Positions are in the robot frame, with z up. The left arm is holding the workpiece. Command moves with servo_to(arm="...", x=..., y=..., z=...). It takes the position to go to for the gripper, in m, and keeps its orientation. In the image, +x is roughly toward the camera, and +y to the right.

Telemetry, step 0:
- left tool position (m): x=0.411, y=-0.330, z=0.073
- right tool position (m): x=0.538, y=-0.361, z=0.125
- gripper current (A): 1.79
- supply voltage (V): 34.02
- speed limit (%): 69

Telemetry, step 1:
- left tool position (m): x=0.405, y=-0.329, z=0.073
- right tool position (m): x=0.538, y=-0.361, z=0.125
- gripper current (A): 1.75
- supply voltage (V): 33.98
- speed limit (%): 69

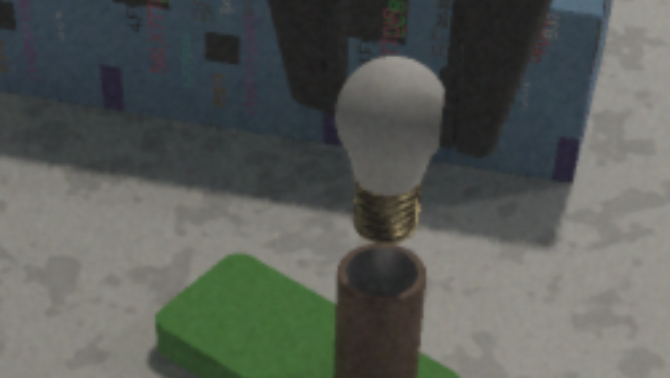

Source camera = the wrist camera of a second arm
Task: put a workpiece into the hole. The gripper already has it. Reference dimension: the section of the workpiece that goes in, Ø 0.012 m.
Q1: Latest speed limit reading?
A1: 69%

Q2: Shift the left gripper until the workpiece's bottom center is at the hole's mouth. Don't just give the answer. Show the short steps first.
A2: Now at x=0.405, y=-0.329, z=0.073
Move by x=0.000, y=0.000, z=-0.012
x: 0.405 + 0.000 = 0.405
y: -0.329 + 0.000 = -0.329
z: 0.073 - 0.012 = 0.061
=> servo_to(arm="left", x=0.405, y=-0.329, z=0.061)

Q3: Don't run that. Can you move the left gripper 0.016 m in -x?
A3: servo_to(arm="left", x=0.389, y=-0.329, z=0.073)
